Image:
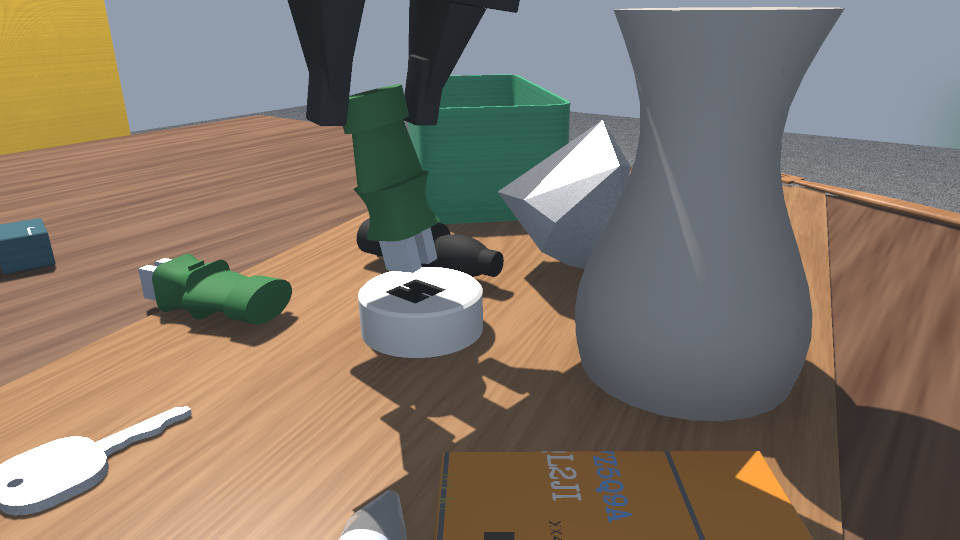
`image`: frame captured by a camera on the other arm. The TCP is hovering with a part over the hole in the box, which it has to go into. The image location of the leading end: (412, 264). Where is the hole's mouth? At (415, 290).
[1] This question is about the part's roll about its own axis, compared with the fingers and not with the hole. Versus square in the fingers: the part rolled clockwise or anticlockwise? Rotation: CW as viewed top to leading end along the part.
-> Anticlockwise
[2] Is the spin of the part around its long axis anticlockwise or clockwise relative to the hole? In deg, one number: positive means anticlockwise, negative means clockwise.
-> 3
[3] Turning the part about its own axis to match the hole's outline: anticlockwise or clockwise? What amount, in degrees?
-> Clockwise, 3°
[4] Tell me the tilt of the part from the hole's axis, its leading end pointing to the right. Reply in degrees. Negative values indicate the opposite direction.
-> 10
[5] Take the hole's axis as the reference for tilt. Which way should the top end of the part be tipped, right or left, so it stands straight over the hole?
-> It should be tipped right.
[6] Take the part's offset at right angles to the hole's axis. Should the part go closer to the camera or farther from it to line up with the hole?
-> Farther
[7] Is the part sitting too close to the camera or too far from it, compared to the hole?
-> Too close
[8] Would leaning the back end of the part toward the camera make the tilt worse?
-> No
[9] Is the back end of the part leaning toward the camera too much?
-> No
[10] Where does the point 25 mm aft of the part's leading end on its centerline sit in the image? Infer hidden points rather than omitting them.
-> (397, 204)
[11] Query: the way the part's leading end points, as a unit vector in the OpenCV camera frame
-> [0.19, 0.92, 0.34]
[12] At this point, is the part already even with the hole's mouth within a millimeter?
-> No
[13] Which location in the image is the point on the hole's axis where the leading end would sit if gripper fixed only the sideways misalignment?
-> (414, 260)
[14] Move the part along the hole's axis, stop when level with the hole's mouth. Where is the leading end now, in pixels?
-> (413, 295)
